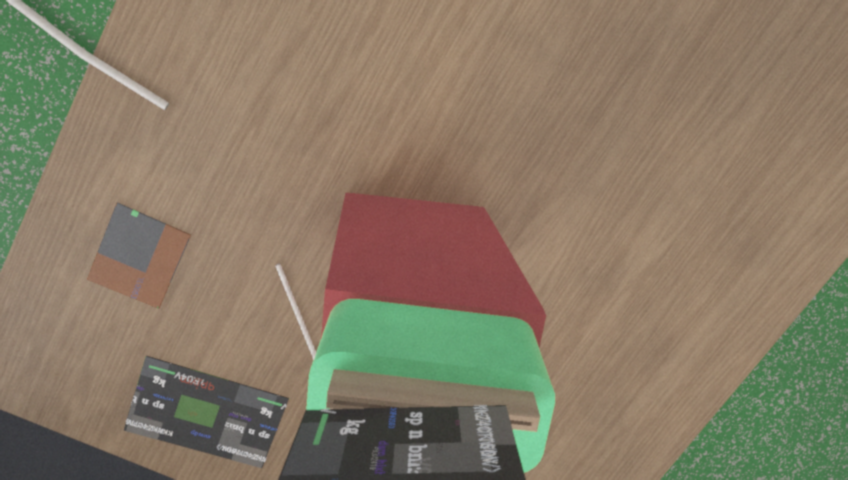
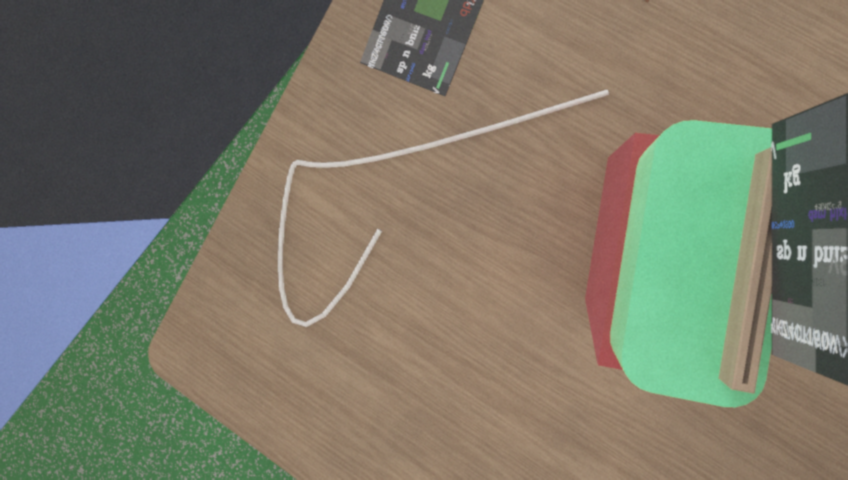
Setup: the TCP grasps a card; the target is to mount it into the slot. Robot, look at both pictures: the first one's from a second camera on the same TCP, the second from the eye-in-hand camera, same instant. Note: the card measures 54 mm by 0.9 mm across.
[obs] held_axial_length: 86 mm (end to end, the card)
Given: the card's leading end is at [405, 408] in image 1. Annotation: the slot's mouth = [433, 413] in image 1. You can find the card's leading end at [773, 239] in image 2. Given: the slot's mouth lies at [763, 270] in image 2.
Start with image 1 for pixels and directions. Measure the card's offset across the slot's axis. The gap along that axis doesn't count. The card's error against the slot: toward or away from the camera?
Toward
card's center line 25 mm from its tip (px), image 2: [832, 239]
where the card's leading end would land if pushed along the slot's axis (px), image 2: [772, 239]
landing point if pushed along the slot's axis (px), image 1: [405, 407]
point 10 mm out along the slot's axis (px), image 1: [433, 436]
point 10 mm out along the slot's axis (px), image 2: [778, 272]
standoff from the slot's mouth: 0 mm
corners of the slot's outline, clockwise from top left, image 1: [337, 400], [528, 421], [527, 425], [336, 404]
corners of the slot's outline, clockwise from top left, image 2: [778, 160], [784, 160], [748, 380], [742, 379]
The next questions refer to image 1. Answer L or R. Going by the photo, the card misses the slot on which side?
L
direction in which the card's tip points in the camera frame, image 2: [0.10, 0.00, 0.99]
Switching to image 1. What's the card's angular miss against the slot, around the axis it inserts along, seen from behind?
8.7 degrees counterclockwise
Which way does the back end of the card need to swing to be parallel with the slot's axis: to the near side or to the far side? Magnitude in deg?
far side, 6.3°
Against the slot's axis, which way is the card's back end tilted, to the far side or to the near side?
near side
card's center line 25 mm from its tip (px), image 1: [402, 461]
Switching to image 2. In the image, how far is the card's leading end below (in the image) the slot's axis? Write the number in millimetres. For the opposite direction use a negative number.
-7
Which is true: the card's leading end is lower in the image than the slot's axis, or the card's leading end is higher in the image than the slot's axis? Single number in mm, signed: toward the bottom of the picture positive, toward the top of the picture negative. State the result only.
-7
